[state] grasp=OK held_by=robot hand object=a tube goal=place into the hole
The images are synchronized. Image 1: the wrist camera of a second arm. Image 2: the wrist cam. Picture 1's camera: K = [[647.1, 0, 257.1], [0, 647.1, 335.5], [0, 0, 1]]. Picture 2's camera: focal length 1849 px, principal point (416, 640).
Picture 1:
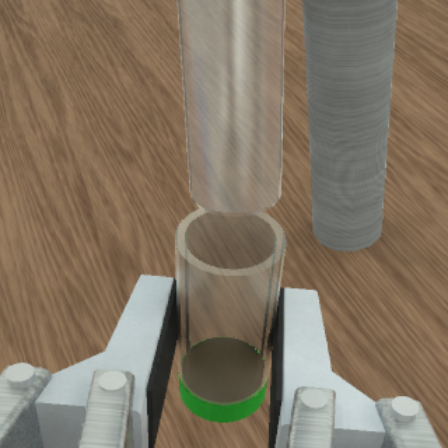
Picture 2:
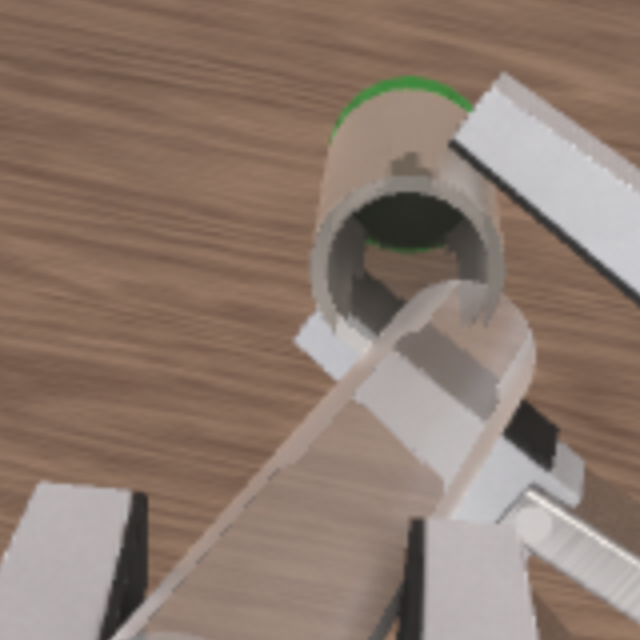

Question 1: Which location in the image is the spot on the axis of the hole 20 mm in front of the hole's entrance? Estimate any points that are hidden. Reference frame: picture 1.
(236, 144)
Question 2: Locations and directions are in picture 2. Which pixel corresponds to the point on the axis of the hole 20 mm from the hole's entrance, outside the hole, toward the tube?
(406, 336)
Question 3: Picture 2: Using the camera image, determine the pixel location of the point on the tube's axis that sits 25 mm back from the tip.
(408, 428)
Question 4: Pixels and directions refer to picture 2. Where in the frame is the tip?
(464, 350)
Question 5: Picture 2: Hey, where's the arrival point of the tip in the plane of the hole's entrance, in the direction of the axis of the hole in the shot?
(461, 304)
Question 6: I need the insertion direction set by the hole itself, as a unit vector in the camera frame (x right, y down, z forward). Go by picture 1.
[-0.07, 0.66, 0.74]
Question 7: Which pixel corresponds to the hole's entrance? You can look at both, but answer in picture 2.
(407, 272)
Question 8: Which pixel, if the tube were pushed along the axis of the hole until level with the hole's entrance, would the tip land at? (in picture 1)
(232, 262)
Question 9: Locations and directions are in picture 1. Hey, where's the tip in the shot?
(236, 198)
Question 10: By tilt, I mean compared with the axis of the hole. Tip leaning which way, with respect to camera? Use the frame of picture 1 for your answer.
Toward the camera.
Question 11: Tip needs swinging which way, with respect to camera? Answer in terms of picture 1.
Away from the camera.
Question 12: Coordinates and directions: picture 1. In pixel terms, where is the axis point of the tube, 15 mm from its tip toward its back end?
(233, 106)
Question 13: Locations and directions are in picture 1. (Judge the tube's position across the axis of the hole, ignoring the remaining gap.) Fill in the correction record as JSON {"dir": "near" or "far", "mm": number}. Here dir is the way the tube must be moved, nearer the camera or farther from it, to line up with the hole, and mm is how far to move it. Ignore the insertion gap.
{"dir": "far", "mm": 7}
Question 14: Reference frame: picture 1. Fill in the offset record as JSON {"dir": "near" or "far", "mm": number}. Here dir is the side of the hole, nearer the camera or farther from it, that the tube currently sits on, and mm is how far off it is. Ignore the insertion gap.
{"dir": "near", "mm": 7}
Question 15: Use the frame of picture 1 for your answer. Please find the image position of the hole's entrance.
(230, 237)
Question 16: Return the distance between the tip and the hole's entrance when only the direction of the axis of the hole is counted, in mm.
14
